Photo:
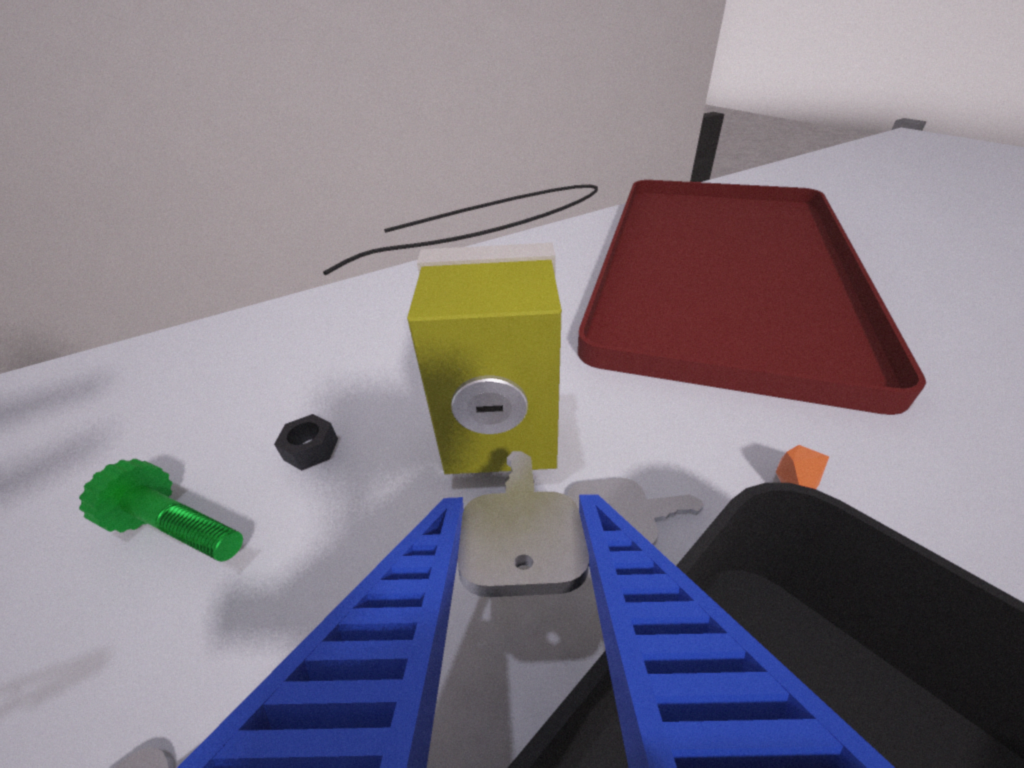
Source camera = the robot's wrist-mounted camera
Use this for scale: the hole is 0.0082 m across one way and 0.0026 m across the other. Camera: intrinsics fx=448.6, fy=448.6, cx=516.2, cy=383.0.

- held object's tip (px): (516, 454)
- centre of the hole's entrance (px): (489, 408)
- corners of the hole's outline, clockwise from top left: (475, 406), (502, 405), (503, 411), (476, 412)
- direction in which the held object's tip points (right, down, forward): [-0.04, -0.44, 0.90]

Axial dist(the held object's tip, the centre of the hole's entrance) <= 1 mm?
no
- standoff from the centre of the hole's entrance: 13.9 mm
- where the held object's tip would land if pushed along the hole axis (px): (515, 420)

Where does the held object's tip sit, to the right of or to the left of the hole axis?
right

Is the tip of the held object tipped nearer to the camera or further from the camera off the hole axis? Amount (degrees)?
15° further

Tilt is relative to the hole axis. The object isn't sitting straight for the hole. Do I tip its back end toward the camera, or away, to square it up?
Away

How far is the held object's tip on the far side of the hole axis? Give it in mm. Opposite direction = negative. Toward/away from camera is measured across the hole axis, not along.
+5.2

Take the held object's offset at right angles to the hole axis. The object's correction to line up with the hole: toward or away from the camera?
Toward
